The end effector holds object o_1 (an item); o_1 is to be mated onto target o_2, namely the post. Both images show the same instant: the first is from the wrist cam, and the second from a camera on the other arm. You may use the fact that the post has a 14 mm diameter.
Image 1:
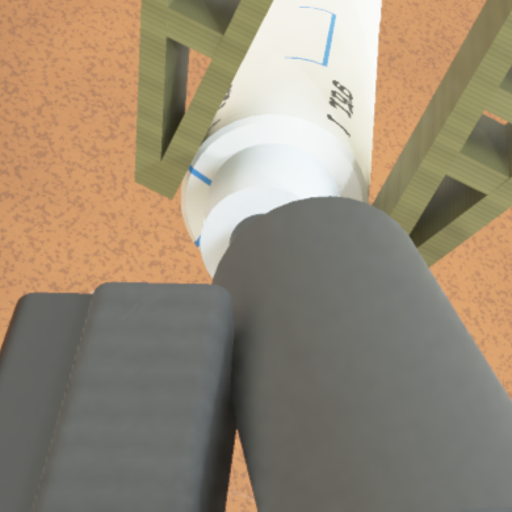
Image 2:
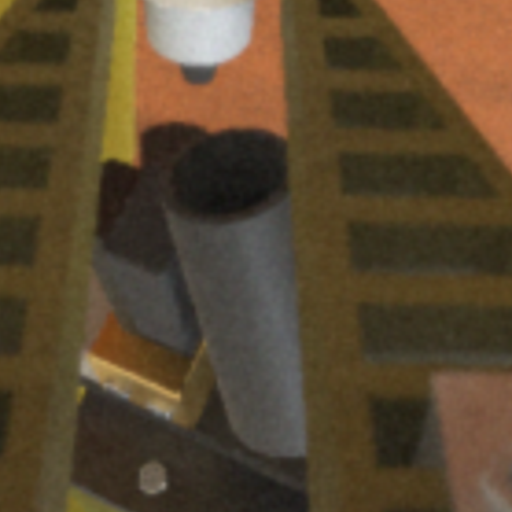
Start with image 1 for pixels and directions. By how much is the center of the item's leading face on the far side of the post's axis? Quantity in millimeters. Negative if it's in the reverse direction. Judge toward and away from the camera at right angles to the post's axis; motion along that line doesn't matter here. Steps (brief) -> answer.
Image 1: leading end at (318, 295), post at (257, 277)
Image 2: leading end at (228, 171), post at (198, 74)
Let g be the gap along the axis, d the offset away from image 1's camera, and s the offset to the right in image 1
s ≈ 5.5 mm
In image 1 it looks 0.4 mm out along the axis: 0.44 g + 0.9 d - 0.04 s = 0.4
In image 2 it looks 12.3 mm out along the axis: 0.75 g - 0.63 d + 0.2 s = 12.3
Solving: g = 11.0 mm, d = -4.7 mm
Answer: -4.7
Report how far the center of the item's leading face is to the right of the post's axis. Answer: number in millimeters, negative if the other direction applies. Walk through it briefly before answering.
Leading end at (318, 295), post at (257, 277)
Gap along the axis ≈ 11.0 mm
Pushed straight on, it lands at (324, 242)
Its miss has a component of 59.6 px right
Scale that way ≈ 10.87 px/mm
Offset = 59.6 / 10.87 = 5.5 mm
Answer: 5.5
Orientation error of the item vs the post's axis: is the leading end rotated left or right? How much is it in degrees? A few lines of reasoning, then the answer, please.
Leading end at (318, 295)
20 mm back along its center line: (371, 420)
If it were straight, that would be at (301, 423)
The difference has a component of 68.2 px right
At about 14.22 px/mm, that's 68.2 / 14.22 = 4.8 mm
Its back end leans asin(4.8 / 20) = 14° that way, so its leading end points left
Answer: 14° left
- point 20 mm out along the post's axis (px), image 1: (232, 387)
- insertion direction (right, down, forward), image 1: [-0.03, -0.33, 0.94]
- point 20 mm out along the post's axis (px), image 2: (198, 185)
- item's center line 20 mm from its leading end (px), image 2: (258, 284)
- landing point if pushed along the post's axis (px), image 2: (230, 108)
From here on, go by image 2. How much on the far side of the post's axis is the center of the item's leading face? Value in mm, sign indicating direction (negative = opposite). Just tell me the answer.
-6.0
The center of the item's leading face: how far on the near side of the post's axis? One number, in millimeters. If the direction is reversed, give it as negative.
6.0
